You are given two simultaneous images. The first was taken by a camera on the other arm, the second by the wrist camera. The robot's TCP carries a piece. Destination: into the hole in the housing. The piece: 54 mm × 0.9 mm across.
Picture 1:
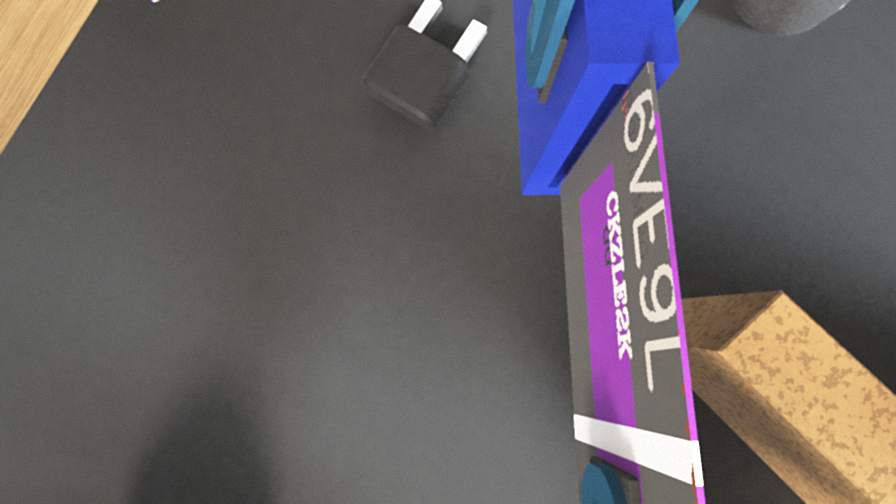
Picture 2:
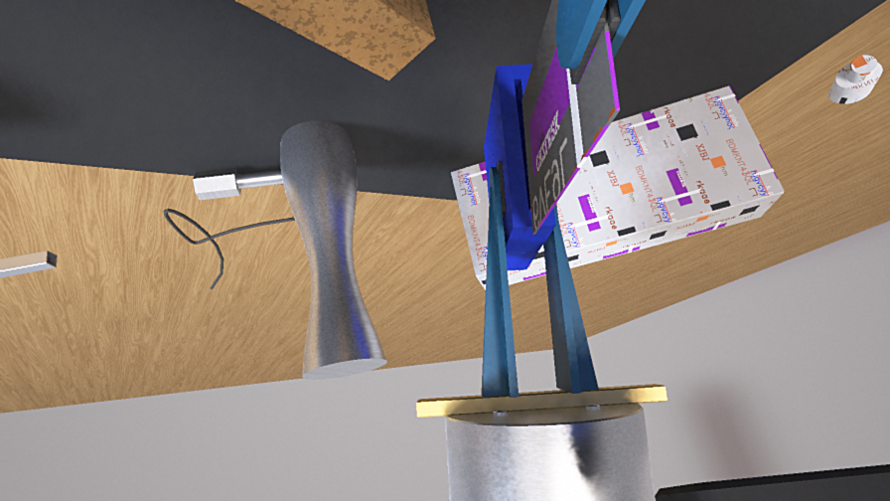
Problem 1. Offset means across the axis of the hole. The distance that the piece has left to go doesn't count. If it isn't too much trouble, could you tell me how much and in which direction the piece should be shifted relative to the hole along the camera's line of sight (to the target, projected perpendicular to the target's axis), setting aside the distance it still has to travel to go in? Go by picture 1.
10.5 mm away from the camera
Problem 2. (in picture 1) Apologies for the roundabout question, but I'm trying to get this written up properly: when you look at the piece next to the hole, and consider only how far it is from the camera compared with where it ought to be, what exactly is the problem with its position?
It's too close to the camera
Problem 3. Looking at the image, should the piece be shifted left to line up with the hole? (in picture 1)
Yes
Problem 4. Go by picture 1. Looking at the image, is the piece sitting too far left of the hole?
No
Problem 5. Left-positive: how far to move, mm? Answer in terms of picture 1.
3.7 mm
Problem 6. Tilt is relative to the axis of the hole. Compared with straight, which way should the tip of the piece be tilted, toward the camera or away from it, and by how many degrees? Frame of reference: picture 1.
Toward the camera, 2°
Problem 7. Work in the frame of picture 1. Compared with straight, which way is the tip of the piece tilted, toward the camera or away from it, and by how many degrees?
Away from the camera, 2°
